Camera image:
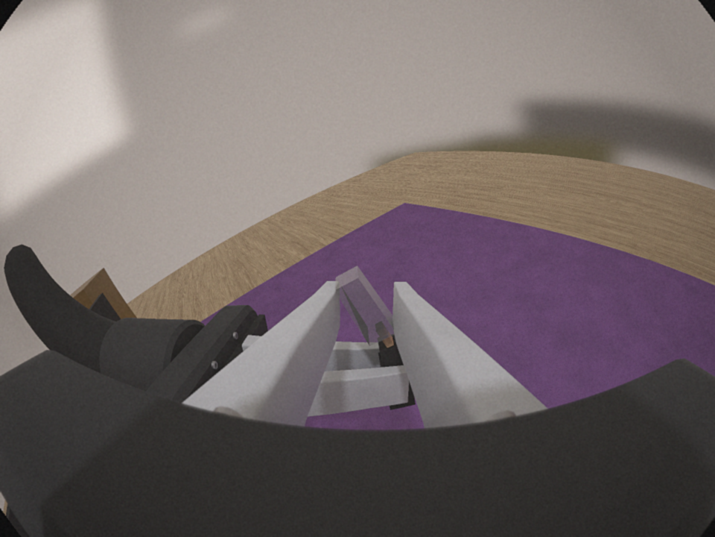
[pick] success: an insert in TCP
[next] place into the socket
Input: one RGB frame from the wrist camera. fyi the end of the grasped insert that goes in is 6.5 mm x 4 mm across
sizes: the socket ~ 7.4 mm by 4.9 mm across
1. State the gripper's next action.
Tilt the insert's tail end 17 degrees right and 8 degrees farther from the camera, pivoting on its tip. Roll it 3 degrees counterclockwise, as seen from its tail end. Shift the insert 4 mm farther from the camera. Then guide it straight in.

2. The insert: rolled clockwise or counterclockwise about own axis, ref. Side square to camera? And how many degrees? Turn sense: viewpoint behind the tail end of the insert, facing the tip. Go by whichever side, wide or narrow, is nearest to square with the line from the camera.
Hard to tell from this view: probably between 30 degrees clockwise and 8 degrees counterclockwise. A closer look or another angle would help.

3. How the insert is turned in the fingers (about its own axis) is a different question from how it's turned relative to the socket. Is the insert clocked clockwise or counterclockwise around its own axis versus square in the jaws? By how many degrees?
Can't tell exactly from this view: probably between 28 degrees clockwise and 10 degrees counterclockwise. A closer look or another angle would help.

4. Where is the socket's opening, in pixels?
(389, 342)

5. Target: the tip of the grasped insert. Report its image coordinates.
(390, 342)

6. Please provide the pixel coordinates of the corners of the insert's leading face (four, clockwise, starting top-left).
(386, 340), (392, 337), (394, 345), (387, 348)

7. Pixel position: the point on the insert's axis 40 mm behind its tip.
(352, 287)

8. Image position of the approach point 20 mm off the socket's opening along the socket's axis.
(383, 311)

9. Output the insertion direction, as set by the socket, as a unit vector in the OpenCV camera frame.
[0.21, 0.94, 0.28]

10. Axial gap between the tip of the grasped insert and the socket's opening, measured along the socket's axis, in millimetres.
2 mm

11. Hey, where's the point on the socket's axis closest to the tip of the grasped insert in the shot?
(389, 338)

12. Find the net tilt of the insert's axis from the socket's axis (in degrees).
19 degrees
